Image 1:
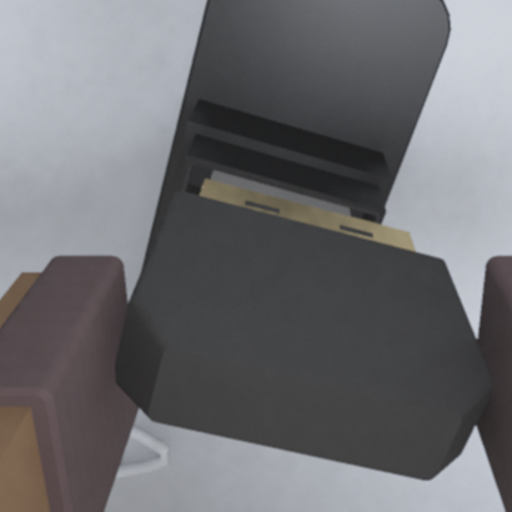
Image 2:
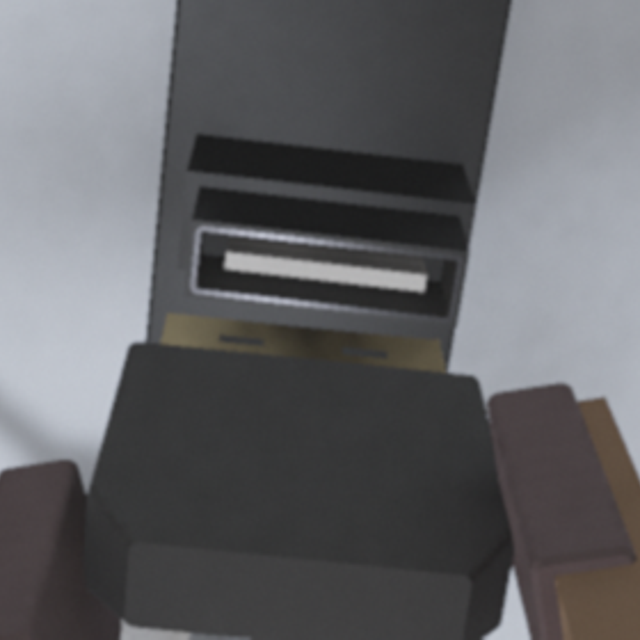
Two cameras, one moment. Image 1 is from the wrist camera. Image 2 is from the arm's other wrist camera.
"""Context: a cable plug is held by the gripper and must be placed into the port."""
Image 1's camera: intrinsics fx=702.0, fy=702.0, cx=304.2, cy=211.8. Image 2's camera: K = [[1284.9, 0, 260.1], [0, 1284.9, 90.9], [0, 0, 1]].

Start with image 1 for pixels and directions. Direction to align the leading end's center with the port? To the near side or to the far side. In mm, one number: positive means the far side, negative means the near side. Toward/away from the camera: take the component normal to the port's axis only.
3.6

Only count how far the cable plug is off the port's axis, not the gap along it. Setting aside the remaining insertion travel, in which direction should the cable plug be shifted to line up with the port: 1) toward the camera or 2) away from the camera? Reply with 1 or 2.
2

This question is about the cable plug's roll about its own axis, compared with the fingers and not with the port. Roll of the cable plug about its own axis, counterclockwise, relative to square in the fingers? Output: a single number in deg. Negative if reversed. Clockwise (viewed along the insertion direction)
-16

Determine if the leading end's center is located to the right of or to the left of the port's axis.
Right

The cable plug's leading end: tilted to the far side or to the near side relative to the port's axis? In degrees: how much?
0°

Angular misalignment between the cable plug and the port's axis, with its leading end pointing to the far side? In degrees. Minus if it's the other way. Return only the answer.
0

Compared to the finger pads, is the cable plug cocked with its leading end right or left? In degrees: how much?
Left, 1°

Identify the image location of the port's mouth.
(279, 211)

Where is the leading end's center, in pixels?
(302, 226)

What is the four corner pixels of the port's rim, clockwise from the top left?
(192, 163), (377, 215), (361, 256), (181, 207)

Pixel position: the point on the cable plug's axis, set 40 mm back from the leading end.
(304, 383)

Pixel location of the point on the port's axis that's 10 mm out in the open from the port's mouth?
(278, 235)

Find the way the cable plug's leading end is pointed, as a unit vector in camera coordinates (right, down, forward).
[-0.01, -0.41, 0.91]

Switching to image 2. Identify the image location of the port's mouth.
(325, 274)

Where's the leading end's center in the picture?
(299, 354)

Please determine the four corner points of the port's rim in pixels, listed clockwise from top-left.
(200, 230), (458, 260), (448, 318), (194, 288)

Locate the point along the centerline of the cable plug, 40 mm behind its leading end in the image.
(296, 561)

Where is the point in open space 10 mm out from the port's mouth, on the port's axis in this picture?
(326, 308)

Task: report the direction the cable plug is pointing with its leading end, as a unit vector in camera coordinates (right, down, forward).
[0.04, -0.30, 0.95]

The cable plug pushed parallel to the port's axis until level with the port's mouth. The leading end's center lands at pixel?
(300, 302)

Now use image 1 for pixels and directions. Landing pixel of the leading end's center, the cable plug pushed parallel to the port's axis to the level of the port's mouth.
(301, 193)
